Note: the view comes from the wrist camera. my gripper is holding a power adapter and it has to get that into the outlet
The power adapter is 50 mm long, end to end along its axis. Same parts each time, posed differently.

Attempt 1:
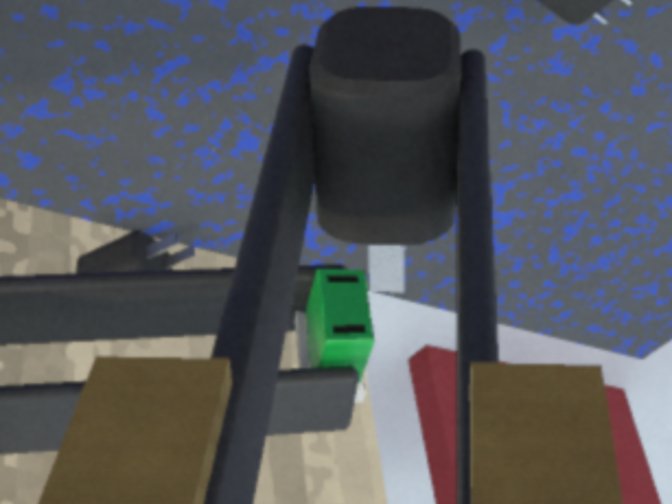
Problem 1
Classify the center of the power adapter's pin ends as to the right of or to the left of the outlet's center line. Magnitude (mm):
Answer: right, 6.0 mm
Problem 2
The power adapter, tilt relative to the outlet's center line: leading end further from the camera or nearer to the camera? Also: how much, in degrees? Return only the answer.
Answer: nearer, 11°
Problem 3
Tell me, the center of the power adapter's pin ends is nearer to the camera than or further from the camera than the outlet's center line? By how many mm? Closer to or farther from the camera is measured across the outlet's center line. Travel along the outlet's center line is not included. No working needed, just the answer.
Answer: nearer, 6.9 mm
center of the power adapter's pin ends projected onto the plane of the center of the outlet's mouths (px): (364, 338)
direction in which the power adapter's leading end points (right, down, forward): [-0.04, 0.85, 0.53]

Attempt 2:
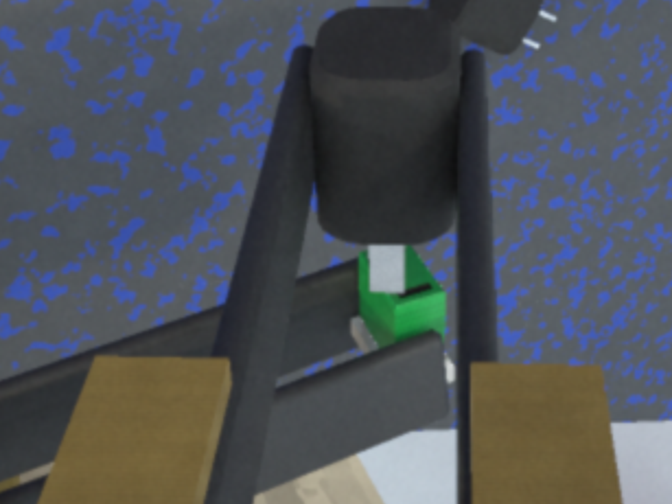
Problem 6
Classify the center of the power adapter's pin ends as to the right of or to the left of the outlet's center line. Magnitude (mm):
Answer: left, 2.4 mm
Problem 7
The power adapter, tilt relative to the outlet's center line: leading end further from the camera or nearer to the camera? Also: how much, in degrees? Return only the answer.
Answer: 0°
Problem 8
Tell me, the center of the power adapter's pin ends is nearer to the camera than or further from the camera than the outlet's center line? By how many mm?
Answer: nearer, 1.0 mm
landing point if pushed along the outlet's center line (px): (388, 274)
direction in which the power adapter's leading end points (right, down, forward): [-0.04, 0.85, 0.52]

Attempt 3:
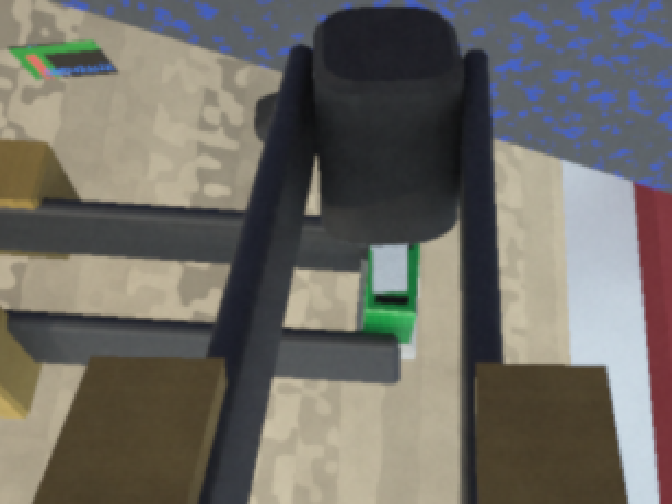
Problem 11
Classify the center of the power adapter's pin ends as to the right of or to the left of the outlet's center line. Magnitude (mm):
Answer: left, 1.1 mm
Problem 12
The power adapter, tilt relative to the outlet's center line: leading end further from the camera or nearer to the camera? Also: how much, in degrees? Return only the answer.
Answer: nearer, 26°
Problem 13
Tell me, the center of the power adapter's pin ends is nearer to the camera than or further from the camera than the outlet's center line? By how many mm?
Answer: nearer, 6.1 mm
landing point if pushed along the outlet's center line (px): (383, 297)
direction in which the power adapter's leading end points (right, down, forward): [-0.04, 0.85, 0.53]

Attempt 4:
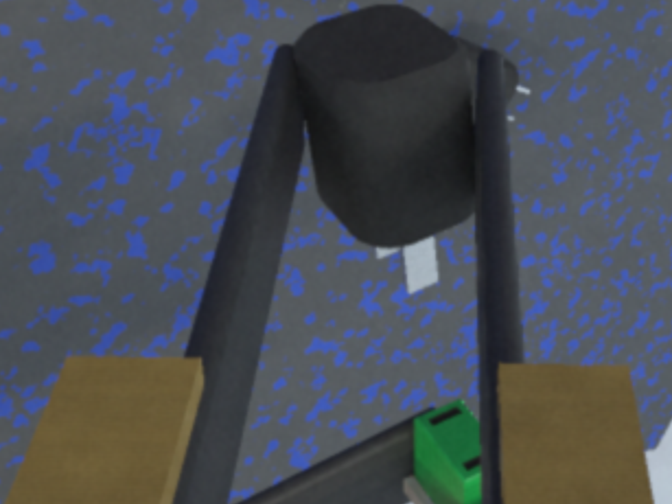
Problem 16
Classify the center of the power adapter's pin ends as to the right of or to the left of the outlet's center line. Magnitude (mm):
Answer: left, 11.6 mm
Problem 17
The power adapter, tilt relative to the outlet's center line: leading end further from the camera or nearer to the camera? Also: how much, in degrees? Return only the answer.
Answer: nearer, 1°
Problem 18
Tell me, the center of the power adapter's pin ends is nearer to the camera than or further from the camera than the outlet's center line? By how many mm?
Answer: further, 16.6 mm
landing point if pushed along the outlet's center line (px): (405, 374)
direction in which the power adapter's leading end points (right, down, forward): [0.06, 0.85, 0.52]

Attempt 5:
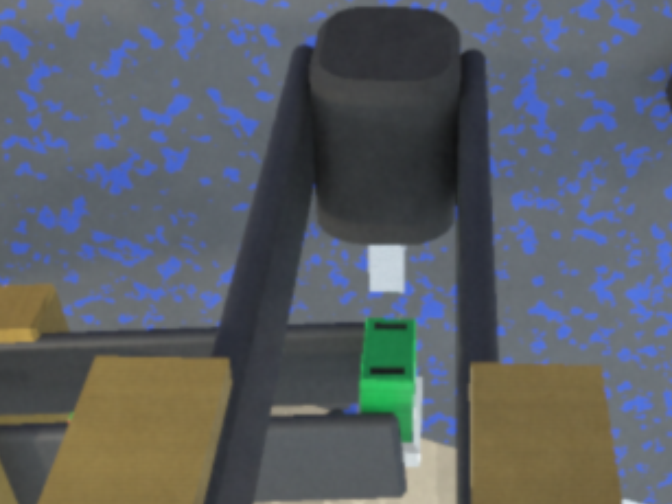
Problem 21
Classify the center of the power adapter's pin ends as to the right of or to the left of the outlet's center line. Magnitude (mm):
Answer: 0.0 mm
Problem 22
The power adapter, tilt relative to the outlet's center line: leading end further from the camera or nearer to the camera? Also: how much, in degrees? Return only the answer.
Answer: 0°
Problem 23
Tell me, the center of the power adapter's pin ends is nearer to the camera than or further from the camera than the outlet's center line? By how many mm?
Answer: 0.0 mm
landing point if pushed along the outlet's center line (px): (389, 348)
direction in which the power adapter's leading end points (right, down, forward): [-0.04, 0.85, 0.53]

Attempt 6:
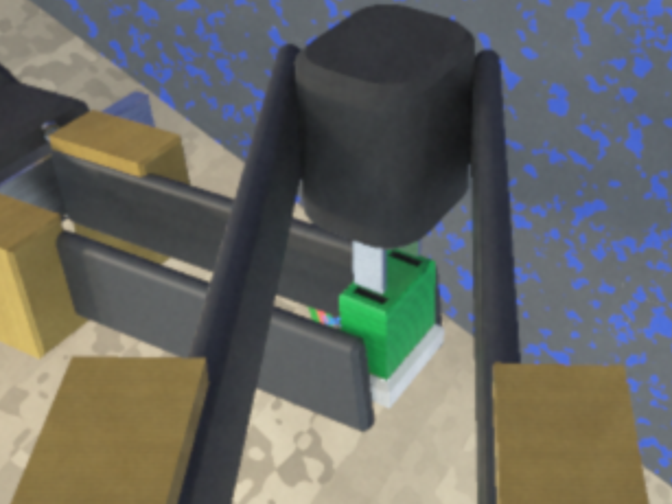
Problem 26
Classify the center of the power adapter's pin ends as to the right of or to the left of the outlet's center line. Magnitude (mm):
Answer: 0.0 mm
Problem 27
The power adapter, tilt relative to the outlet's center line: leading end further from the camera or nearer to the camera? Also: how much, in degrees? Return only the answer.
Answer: 0°
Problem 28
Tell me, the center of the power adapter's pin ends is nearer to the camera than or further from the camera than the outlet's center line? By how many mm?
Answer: 0.0 mm
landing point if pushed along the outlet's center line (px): (388, 276)
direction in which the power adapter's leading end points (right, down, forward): [-0.04, 0.85, 0.53]

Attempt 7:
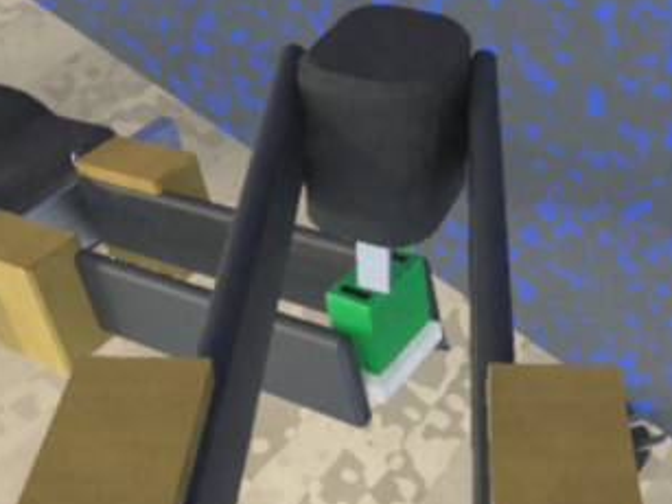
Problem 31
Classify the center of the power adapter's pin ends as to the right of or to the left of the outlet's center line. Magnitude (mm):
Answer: right, 2.8 mm
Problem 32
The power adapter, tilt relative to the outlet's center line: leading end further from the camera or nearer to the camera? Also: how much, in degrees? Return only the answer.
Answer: further, 2°
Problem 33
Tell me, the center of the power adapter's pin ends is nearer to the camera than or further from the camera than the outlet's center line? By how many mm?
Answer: nearer, 3.8 mm
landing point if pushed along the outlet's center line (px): (390, 283)
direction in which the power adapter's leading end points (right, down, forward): [-0.04, 0.85, 0.53]

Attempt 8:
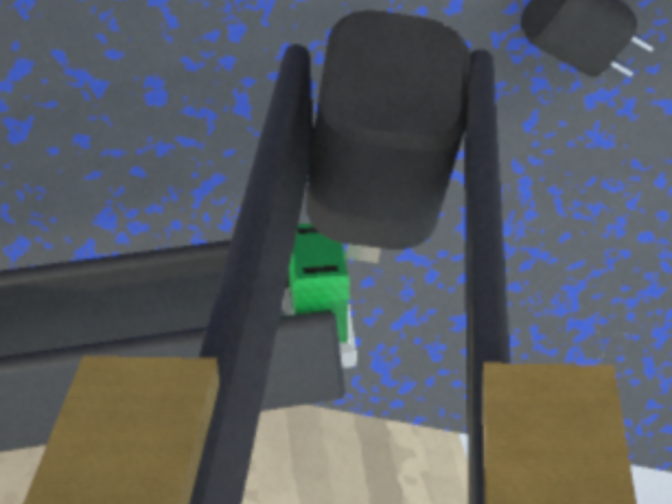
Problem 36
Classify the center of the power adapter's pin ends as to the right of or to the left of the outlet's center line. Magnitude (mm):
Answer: right, 9.4 mm
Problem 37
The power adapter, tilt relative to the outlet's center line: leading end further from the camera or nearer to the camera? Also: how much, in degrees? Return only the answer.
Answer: further, 20°
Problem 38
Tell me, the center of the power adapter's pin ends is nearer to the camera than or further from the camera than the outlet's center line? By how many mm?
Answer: further, 1.0 mm
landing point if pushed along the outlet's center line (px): (364, 245)
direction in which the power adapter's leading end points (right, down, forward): [-0.19, 0.62, 0.76]
